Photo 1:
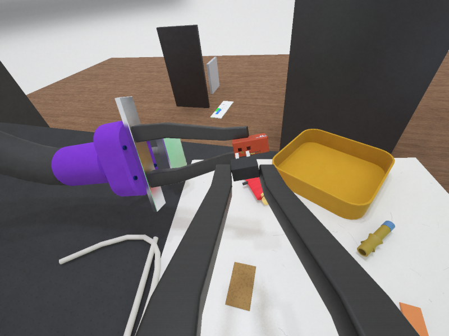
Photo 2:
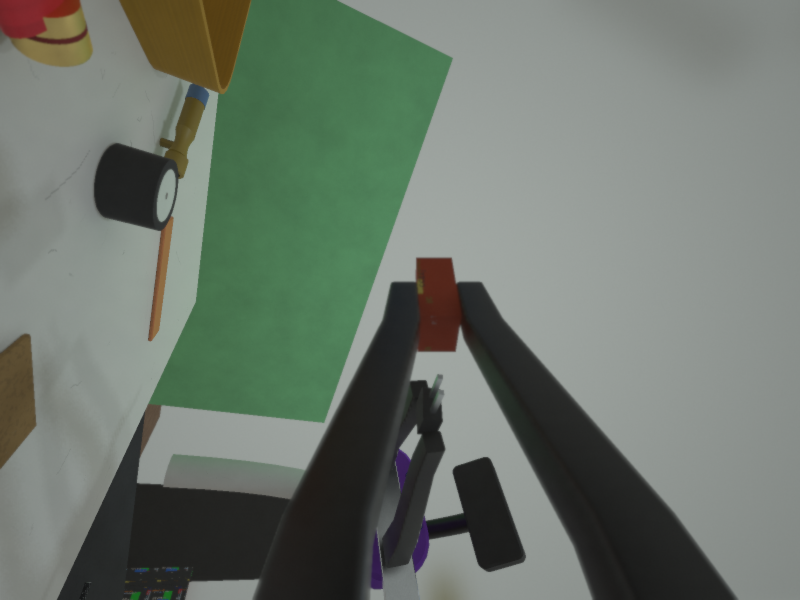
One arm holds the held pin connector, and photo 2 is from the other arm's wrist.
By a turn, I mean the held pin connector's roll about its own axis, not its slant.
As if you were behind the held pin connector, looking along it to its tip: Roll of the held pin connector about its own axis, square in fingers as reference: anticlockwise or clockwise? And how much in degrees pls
Anticlockwise, 12°
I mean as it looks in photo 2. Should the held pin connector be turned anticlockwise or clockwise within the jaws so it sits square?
Anticlockwise
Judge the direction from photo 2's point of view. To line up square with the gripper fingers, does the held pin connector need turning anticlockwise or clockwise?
Anticlockwise
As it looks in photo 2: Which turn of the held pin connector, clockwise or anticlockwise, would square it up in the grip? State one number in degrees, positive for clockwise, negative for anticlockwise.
-12
